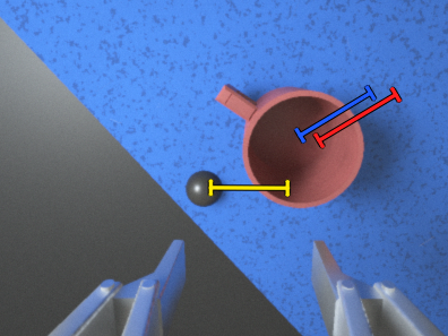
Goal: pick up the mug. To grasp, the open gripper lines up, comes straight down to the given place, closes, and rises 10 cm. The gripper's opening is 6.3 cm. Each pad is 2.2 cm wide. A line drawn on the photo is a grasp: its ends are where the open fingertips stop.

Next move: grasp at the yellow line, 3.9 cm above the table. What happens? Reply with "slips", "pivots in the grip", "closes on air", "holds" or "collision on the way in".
collision on the way in
